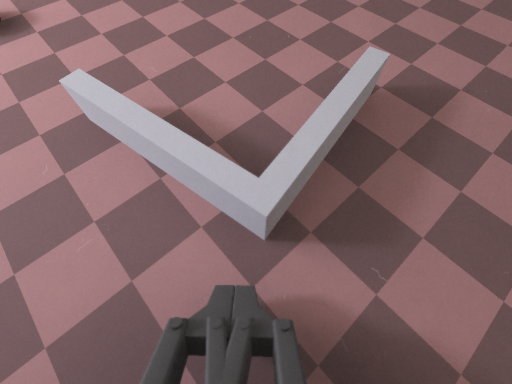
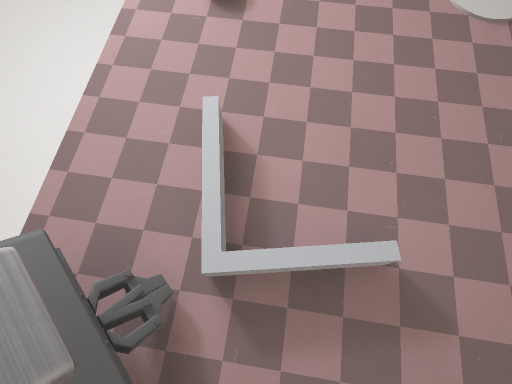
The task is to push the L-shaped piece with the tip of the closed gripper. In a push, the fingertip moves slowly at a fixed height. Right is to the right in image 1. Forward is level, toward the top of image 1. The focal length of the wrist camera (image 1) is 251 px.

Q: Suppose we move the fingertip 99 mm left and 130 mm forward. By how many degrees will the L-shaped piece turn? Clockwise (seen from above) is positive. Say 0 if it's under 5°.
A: 9
